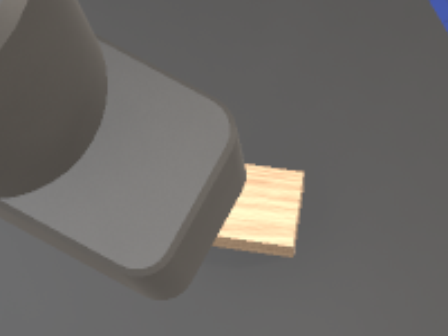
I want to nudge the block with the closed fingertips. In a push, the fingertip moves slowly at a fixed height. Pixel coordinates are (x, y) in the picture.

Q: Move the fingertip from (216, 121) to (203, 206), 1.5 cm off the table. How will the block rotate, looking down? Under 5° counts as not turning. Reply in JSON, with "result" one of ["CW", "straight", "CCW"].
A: {"result": "CCW"}
